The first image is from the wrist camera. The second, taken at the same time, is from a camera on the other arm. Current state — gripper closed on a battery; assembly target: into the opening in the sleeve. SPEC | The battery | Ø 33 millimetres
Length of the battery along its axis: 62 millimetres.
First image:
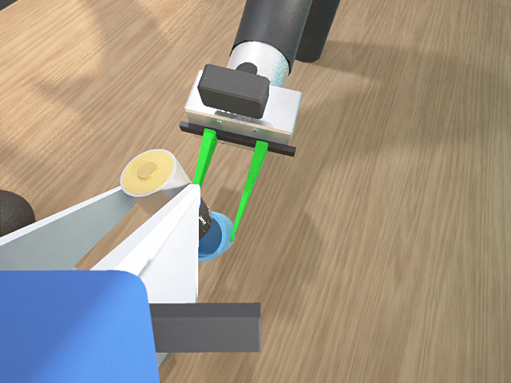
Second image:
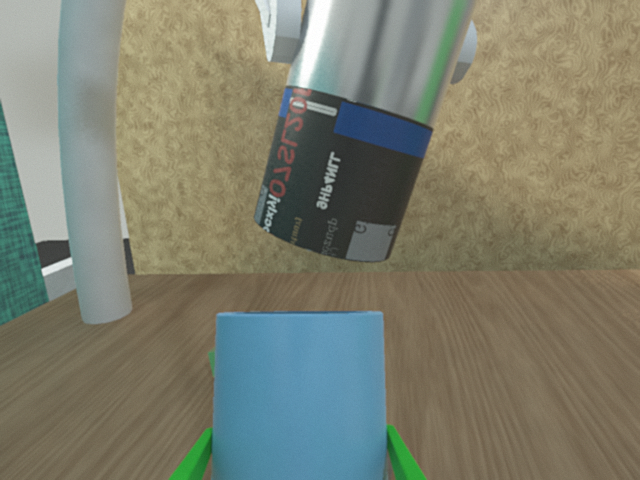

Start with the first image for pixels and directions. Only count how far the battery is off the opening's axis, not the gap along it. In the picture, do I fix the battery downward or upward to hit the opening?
Fix it downward in the picture.
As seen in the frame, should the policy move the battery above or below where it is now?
Below
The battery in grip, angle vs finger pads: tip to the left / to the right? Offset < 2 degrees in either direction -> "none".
Right
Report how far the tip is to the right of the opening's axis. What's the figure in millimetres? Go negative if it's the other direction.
-3.2
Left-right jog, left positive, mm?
-3.2 mm
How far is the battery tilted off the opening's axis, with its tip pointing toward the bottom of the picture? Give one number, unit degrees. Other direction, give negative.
+27
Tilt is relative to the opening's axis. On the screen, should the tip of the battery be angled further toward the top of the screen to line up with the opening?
Yes
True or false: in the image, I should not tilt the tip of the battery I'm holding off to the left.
False
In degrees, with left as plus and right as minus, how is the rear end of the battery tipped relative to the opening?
+10°
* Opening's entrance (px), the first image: (200, 235)
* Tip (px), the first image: (190, 222)
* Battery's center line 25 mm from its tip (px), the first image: (175, 204)
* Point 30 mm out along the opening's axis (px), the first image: (190, 237)
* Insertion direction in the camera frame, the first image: [0.04, 0.11, 0.99]
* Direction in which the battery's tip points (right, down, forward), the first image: [0.20, 0.55, 0.81]
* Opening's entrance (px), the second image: (300, 312)
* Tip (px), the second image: (322, 234)
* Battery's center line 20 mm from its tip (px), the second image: (347, 150)
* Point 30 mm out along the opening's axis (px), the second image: (300, 194)
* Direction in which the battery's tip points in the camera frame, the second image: [-0.27, 0.93, 0.25]
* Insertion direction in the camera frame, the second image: [0.01, 0.99, -0.15]
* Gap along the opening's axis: 18.1 mm
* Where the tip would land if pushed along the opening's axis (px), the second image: (323, 313)
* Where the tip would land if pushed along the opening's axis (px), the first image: (196, 222)
